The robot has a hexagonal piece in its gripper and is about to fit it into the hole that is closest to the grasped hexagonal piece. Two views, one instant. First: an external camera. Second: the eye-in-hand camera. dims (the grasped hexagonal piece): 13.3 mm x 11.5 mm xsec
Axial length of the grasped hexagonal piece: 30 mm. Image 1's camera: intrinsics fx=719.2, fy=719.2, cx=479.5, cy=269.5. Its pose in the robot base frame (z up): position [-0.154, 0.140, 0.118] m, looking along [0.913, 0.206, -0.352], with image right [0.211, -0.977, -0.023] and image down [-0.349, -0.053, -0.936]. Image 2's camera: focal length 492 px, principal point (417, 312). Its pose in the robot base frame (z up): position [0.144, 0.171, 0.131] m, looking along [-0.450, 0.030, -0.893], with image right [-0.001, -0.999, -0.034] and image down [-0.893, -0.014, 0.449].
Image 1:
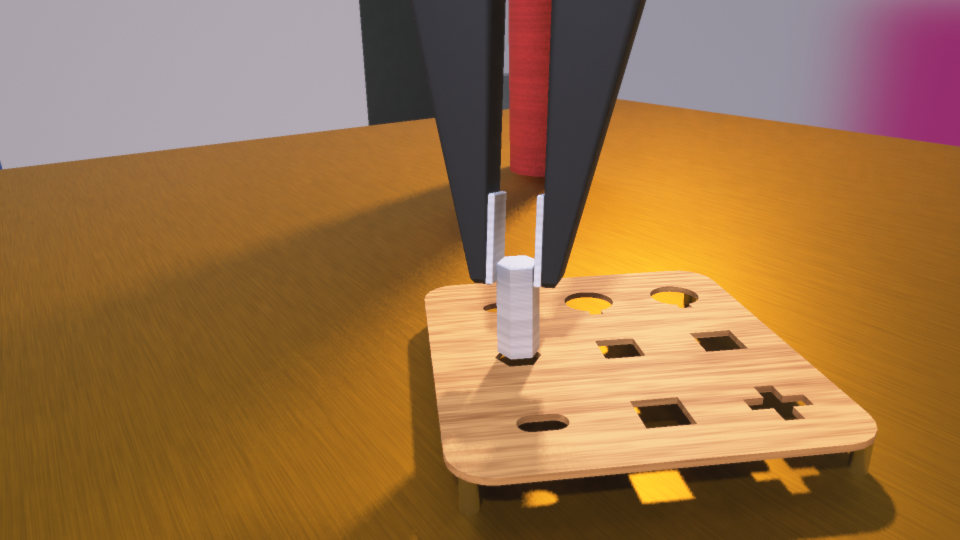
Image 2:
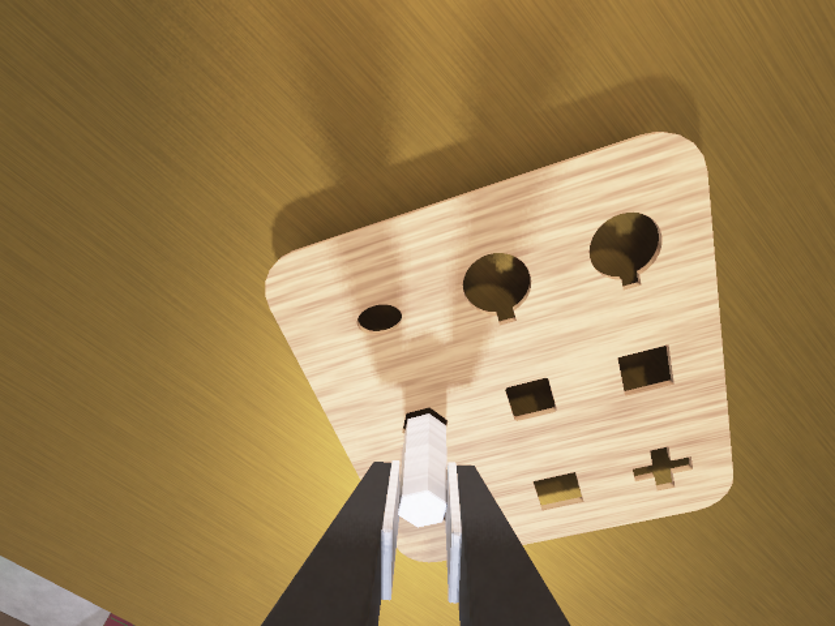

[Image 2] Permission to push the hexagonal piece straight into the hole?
Yes. It's lined up and straight, so slide it straight in.
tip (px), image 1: (518, 350)
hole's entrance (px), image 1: (518, 356)
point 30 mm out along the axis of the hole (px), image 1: (517, 267)
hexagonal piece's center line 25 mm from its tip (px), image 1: (518, 276)
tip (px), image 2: (424, 430)
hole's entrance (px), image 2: (424, 426)
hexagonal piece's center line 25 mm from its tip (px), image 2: (422, 494)
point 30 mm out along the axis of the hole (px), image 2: (422, 504)
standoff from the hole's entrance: 2 mm
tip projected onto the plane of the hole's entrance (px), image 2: (424, 426)
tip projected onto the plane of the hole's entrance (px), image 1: (518, 355)

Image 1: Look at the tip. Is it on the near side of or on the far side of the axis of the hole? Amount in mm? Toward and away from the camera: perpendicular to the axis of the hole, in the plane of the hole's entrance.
0 mm

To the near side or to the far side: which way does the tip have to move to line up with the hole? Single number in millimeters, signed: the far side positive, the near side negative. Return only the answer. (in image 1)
0

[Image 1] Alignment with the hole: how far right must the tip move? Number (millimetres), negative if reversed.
0

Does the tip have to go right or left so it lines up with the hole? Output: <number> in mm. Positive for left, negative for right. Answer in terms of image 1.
0
